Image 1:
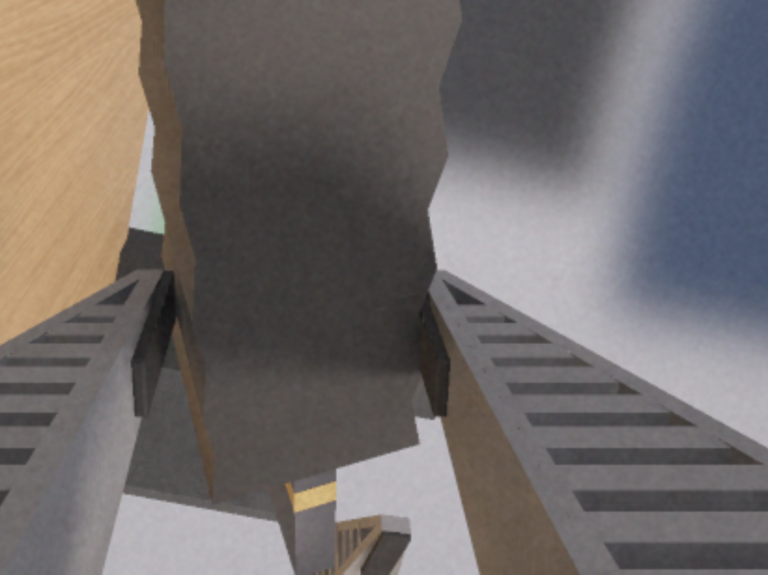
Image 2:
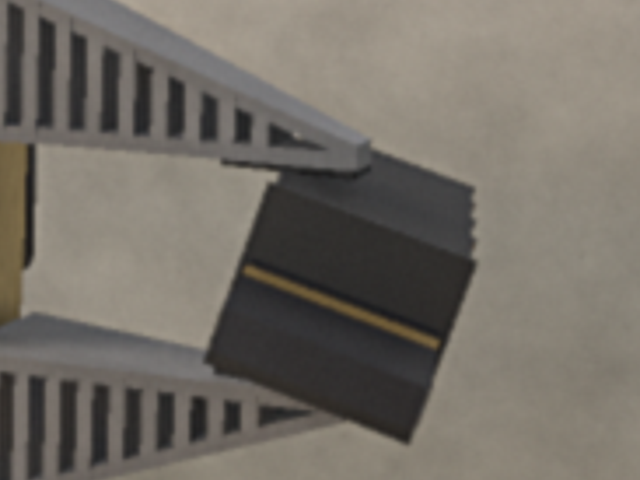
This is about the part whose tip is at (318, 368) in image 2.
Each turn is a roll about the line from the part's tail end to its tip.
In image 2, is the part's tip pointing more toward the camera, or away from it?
toward
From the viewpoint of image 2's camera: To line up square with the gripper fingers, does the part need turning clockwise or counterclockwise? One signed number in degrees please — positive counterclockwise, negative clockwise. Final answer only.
17
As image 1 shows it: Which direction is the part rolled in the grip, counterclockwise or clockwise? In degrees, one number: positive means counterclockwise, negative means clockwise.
17
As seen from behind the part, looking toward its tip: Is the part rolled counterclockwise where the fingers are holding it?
yes
